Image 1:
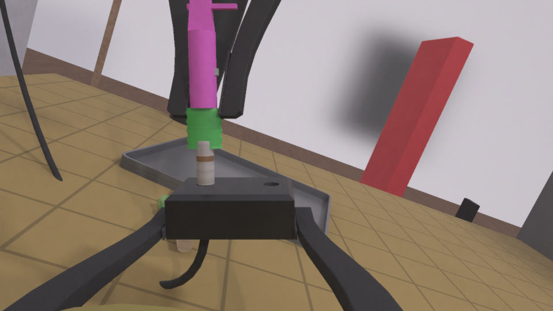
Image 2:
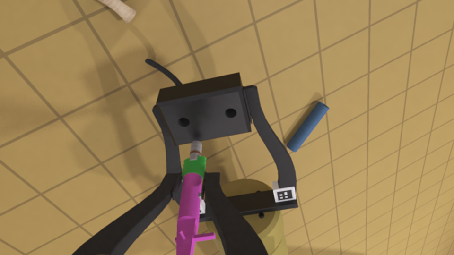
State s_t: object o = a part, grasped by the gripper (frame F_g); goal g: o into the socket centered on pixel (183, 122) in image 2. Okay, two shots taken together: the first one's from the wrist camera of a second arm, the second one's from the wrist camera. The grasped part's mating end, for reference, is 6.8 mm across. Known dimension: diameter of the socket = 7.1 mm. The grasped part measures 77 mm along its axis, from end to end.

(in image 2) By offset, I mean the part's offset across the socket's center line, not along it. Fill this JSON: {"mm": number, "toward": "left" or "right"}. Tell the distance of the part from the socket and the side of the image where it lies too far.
{"mm": 9.4, "toward": "right"}
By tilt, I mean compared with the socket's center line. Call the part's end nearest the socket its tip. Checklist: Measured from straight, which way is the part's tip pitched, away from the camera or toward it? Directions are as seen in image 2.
The tip is pitched 2° away from the camera.
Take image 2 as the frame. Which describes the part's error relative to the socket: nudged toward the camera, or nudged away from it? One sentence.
It's nudged away from the camera.
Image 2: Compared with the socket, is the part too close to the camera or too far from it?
Too far
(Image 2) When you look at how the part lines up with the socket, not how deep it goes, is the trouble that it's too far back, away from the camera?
Yes
